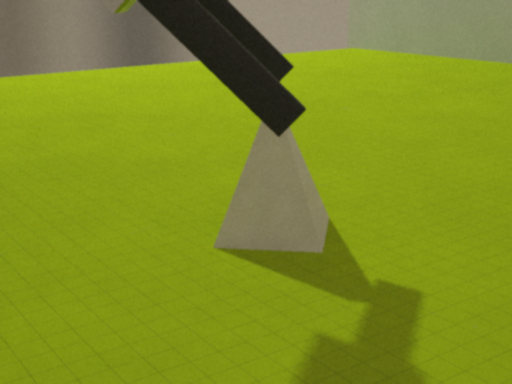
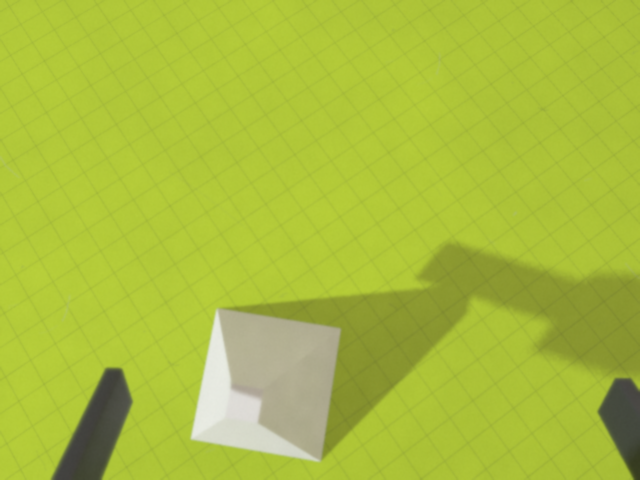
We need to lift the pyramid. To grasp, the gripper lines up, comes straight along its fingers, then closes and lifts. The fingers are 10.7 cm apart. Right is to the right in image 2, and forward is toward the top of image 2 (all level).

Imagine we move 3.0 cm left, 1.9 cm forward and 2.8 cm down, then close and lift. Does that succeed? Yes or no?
No
